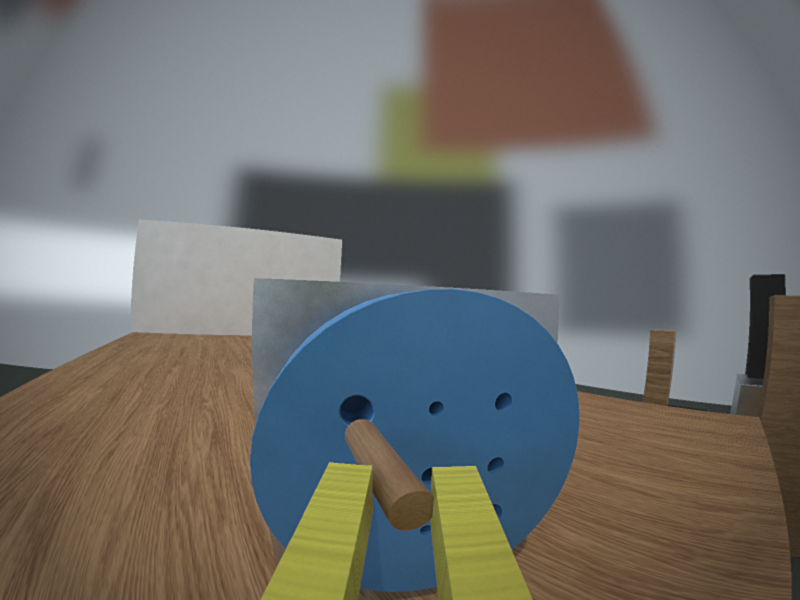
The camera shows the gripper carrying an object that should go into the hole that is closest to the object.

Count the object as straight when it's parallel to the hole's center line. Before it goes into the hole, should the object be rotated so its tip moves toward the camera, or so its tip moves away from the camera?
It should be rotated so its tip moves away from the camera.

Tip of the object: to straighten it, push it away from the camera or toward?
Away

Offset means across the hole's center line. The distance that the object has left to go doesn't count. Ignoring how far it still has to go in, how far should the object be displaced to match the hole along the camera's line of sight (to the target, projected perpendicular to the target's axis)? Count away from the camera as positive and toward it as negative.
-4.5 mm

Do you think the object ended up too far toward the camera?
No

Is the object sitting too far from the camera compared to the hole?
Yes

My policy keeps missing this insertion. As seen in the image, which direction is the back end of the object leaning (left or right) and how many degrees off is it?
Right, 6 degrees

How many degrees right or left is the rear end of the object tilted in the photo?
6° right.
